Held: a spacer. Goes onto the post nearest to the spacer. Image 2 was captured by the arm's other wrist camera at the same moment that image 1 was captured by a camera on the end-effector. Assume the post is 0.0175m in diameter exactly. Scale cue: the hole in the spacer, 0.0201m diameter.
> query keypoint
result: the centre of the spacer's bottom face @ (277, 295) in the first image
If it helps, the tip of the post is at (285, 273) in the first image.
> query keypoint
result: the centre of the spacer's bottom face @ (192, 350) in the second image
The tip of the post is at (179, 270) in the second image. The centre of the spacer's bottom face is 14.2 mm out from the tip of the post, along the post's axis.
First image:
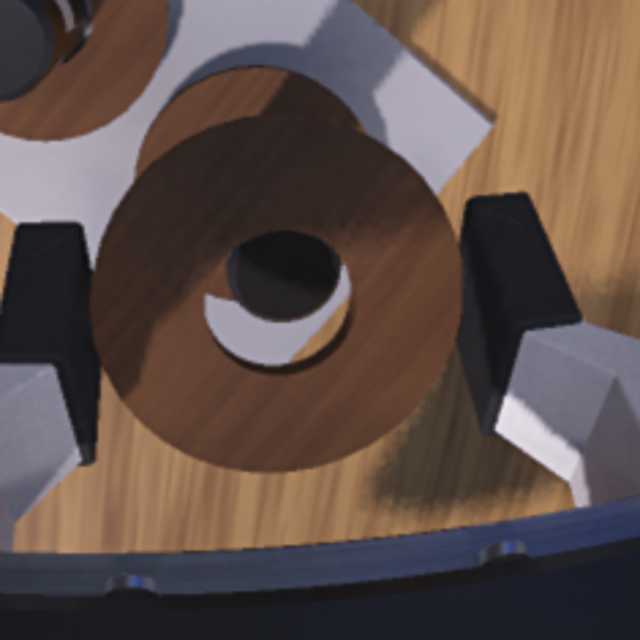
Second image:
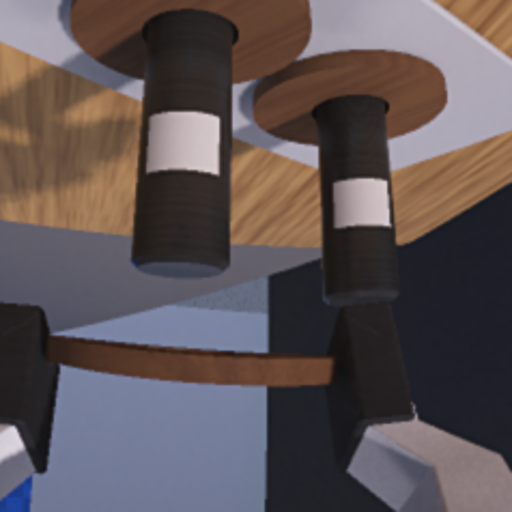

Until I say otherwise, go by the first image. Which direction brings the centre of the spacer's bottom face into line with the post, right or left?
right
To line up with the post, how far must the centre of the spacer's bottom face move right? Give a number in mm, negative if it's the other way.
2
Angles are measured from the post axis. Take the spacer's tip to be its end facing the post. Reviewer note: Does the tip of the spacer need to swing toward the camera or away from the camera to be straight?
The tip needs to swing 5° toward the camera.
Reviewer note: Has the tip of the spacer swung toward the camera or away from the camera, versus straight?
The tip has swung 5° away from the camera.
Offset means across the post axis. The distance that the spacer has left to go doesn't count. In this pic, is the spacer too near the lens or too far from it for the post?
Too near
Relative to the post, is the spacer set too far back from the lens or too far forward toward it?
Too far forward toward the lens, 3 mm.
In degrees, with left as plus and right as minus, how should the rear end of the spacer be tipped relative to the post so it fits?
+4°
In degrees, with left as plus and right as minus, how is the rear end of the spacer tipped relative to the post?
-4°
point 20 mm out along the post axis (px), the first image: (303, 326)
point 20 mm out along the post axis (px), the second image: (174, 381)
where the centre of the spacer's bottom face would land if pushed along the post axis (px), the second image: (195, 273)
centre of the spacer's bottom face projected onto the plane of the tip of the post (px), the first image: (267, 260)
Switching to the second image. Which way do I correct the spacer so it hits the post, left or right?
left
